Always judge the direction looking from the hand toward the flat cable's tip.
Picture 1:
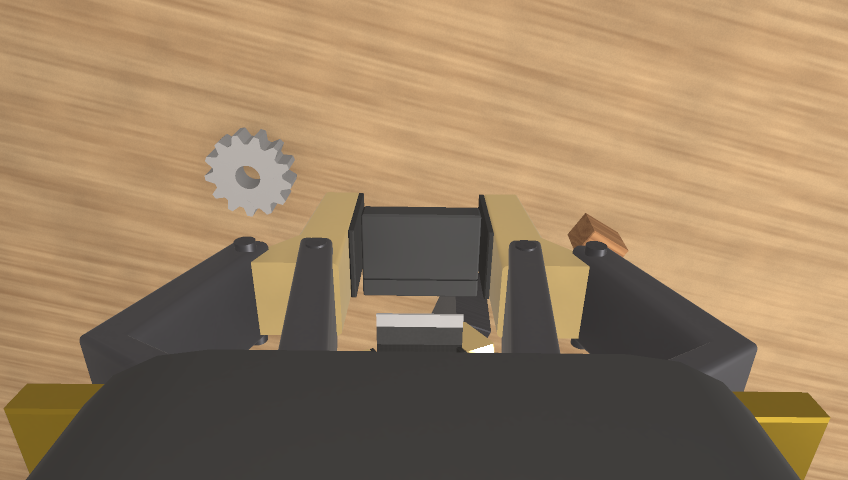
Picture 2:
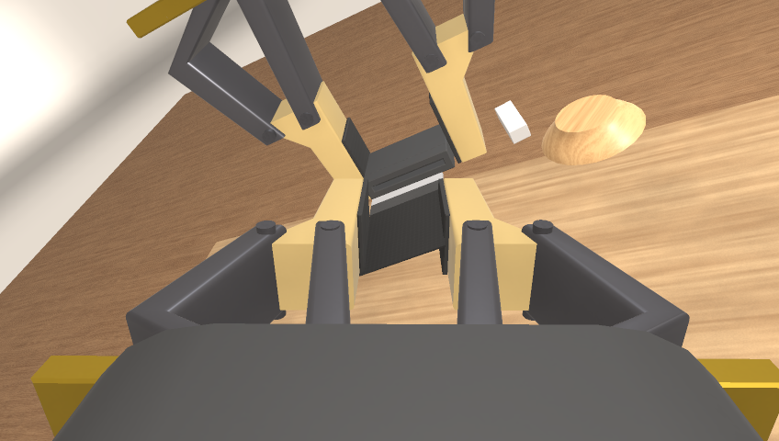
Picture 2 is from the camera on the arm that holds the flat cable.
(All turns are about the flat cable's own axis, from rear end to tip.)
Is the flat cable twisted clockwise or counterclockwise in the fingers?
counterclockwise
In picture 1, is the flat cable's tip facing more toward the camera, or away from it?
toward
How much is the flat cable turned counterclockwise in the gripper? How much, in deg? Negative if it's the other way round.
+25.2
